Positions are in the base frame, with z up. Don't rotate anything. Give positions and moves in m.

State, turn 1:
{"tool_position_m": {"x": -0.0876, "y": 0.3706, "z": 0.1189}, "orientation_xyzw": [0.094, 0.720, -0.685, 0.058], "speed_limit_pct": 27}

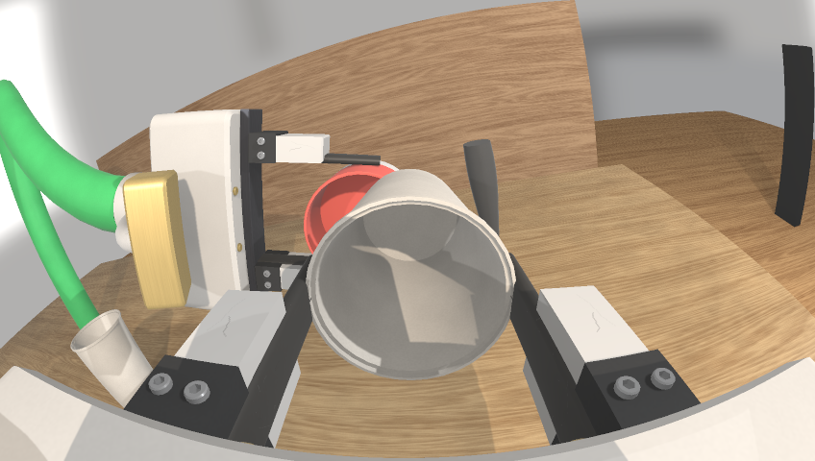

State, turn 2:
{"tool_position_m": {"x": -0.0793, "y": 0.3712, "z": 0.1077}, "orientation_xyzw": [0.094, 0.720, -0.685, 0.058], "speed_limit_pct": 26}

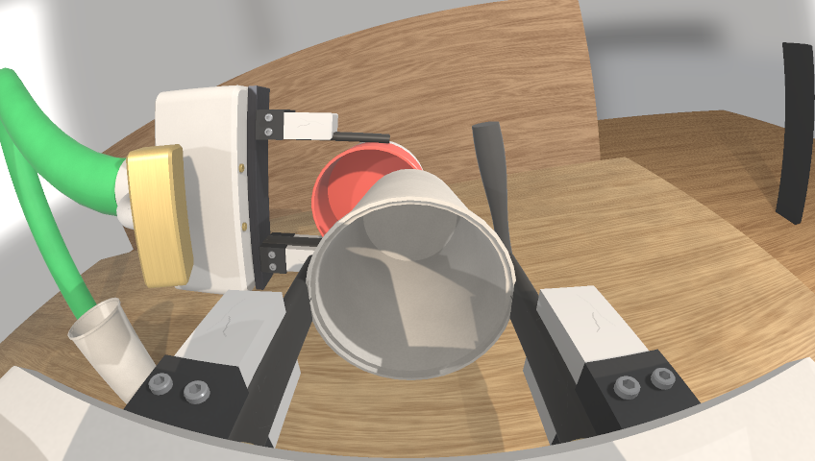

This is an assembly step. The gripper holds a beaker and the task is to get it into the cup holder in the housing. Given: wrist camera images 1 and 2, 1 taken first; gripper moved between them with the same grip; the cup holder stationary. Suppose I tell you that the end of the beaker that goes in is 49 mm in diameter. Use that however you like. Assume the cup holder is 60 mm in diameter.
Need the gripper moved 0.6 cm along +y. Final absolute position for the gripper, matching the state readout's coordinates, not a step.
{"x": -0.0793, "y": 0.3772, "z": 0.1077}
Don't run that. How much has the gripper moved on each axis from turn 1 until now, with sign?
{"x": 0.0083, "y": 0.0006, "z": -0.0112}
